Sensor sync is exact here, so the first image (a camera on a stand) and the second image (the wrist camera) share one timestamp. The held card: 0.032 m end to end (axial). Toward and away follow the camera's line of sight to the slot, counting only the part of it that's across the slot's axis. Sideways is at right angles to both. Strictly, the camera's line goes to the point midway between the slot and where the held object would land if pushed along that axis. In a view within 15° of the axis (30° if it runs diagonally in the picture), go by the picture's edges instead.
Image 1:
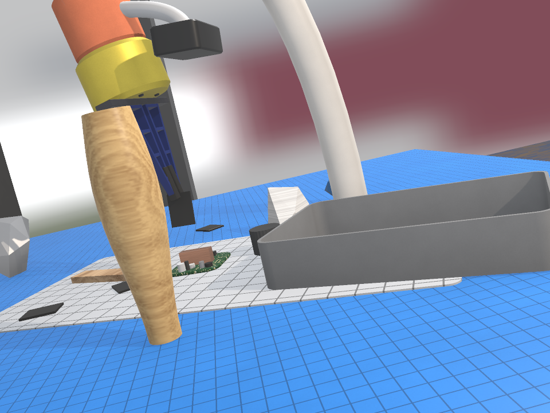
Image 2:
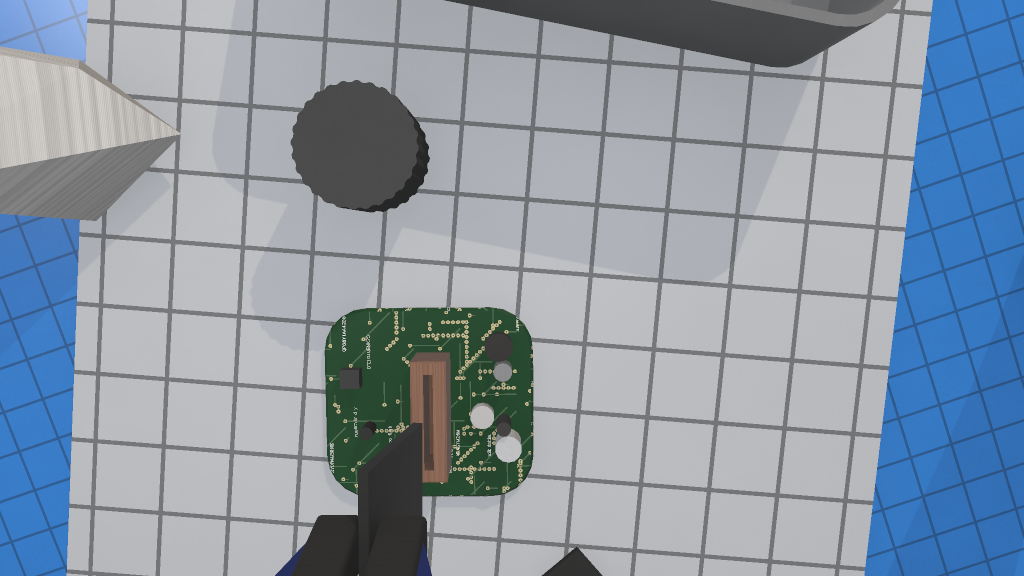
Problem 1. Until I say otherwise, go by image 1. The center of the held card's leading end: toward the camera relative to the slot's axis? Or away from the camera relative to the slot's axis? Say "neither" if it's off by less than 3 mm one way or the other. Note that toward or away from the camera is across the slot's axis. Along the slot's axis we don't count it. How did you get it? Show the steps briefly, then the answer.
Image 1: leading end at x=183, y=225, slot at x=194, y=249
Image 2: leading end at x=418, y=477, slot at x=428, y=423
Let g be the gap along the axis, d the offset away from image 1's camera, and s the offset to the right in image 1
s ≈ -4.8 mm
In image 1 it looks 24.7 mm out along the axis: 0.98 g + 0.2 d = 24.7
In image 2 it looks 2.4 mm across the axis (right is positive): -0.7 d - 0.72 s = 2.4
Solving: g = 24.9 mm, d = 1.5 mm
Answer: neither
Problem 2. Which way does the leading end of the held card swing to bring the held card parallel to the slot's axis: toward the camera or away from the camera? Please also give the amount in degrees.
Away, 8°
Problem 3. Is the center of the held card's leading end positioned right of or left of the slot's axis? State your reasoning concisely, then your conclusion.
Leading end at x=183, y=225, slot at x=194, y=249
Gap along the axis ≈ 24.9 mm
Pushed straight in, it lands at x=190, y=250
Its miss has a component of 5.0 px left
Scale that way ≈ 1.05 px/mm
Offset = 5.0 / 1.05 = 4.8 mm
Answer: Left
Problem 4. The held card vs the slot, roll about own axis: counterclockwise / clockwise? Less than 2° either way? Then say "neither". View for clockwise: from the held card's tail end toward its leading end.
neither
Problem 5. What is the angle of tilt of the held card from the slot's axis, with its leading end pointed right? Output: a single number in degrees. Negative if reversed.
-5
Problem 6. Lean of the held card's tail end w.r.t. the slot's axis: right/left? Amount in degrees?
Right, 5°
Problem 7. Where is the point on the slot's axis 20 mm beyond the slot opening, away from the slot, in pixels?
x=190, y=229
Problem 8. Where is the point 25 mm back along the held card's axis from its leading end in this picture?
x=179, y=200
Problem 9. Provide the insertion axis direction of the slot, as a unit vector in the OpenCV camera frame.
[0.21, 0.96, 0.16]
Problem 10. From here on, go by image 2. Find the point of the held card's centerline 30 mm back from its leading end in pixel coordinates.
x=367, y=535
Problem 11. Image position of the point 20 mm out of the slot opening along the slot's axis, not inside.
x=418, y=447
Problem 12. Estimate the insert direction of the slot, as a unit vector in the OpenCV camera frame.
[0.01, -0.07, 1.00]
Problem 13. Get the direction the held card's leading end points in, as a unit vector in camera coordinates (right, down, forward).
[0.17, -0.05, 0.98]
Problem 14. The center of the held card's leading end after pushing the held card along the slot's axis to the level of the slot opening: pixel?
x=430, y=442
